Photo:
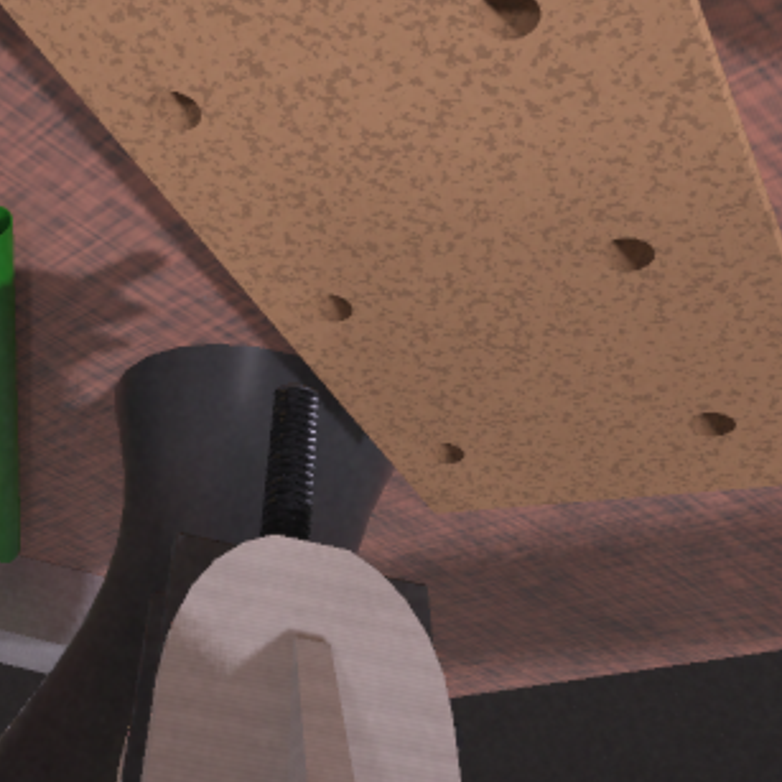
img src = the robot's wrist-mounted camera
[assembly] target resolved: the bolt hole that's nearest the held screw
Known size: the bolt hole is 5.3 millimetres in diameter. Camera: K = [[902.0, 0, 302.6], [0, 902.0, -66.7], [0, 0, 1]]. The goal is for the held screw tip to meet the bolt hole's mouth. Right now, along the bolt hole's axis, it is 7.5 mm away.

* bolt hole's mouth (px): (329, 308)
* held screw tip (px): (297, 393)
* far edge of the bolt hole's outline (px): (327, 321)
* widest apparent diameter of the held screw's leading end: 45 px
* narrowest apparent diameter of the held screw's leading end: 21 px
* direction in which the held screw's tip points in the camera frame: [0.08, -0.62, 0.78]
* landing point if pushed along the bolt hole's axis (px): (306, 328)

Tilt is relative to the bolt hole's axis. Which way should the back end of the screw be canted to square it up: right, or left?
It should be canted left.

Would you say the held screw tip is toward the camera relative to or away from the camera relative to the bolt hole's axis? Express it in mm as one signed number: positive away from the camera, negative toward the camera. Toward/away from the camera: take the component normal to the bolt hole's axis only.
4.7

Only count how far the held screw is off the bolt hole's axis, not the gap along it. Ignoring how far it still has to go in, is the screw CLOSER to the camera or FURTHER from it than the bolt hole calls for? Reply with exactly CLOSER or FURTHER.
FURTHER

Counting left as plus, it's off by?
2.2 mm

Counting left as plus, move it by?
-2.2 mm
